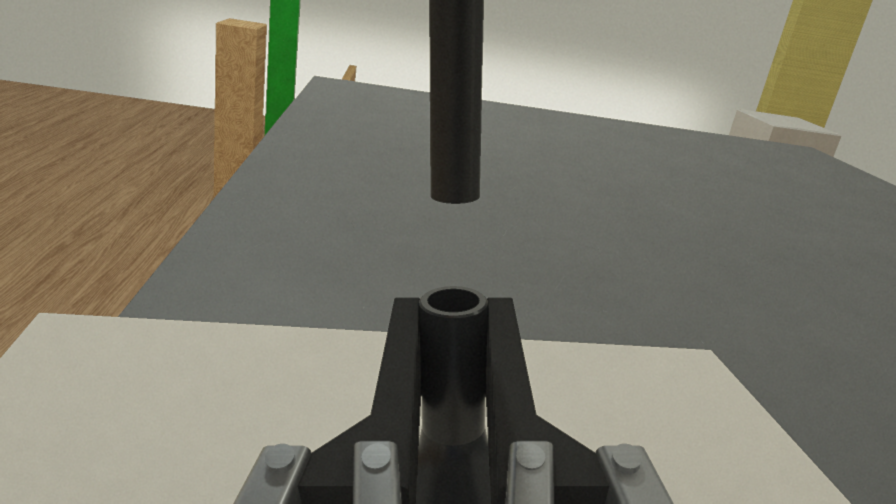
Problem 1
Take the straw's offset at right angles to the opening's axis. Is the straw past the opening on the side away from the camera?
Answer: Yes

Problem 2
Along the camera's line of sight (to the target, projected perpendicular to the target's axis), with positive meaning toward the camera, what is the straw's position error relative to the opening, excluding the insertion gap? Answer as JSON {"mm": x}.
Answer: {"mm": -3.9}
